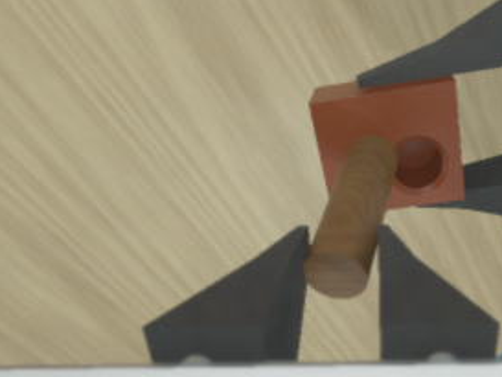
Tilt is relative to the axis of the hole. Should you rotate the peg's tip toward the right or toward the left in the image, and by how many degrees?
Toward the left, 11.8°
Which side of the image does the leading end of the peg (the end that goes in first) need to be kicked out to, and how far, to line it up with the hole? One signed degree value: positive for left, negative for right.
11.8°
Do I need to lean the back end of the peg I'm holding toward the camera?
Yes.
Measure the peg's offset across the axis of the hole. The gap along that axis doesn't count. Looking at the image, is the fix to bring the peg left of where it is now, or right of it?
The fix is to bring it right.
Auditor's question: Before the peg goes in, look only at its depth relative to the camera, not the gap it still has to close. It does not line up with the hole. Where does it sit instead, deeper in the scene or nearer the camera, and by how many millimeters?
Nearer the camera, 6 mm
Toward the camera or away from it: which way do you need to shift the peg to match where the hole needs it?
Away
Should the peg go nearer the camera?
No
